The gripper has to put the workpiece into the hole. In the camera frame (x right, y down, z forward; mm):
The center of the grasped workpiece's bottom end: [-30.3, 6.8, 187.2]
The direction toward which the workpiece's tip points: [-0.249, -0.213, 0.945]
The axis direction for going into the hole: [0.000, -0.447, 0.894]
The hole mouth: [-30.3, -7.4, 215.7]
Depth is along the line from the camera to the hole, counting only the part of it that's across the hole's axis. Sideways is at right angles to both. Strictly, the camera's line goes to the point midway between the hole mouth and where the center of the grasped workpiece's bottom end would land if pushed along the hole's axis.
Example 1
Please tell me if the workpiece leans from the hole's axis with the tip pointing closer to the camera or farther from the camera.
Farther

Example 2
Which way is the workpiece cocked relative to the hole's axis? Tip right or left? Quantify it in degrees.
Left, 9°

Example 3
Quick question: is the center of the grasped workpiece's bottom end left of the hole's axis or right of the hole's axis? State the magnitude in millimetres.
0.0 mm
